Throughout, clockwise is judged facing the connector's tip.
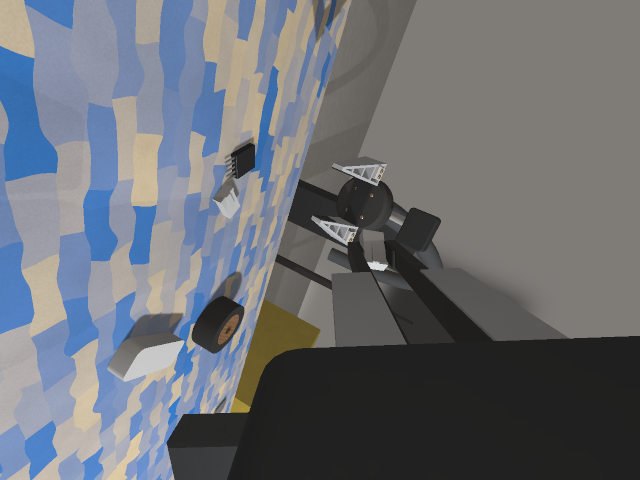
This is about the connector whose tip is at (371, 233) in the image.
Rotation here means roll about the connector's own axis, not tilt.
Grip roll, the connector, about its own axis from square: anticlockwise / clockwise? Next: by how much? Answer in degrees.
Anticlockwise, 14°
